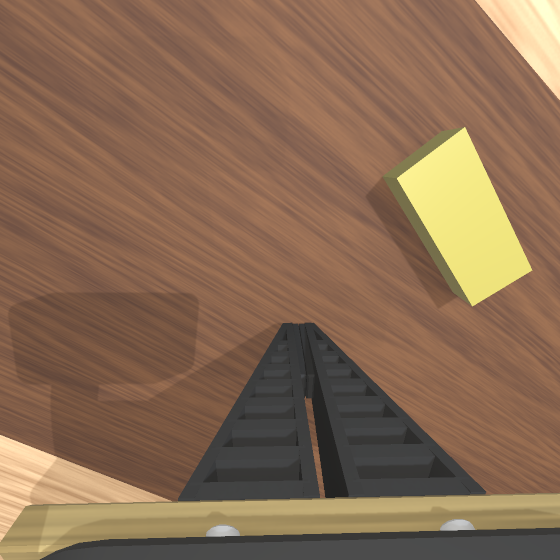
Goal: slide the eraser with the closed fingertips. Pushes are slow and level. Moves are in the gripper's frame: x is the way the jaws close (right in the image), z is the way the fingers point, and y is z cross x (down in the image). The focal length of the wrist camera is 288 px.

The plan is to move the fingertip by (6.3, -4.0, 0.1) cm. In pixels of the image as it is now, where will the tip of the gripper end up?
(490, 229)

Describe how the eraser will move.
It slides, and turns counterclockwise by about 45° (seen from above).
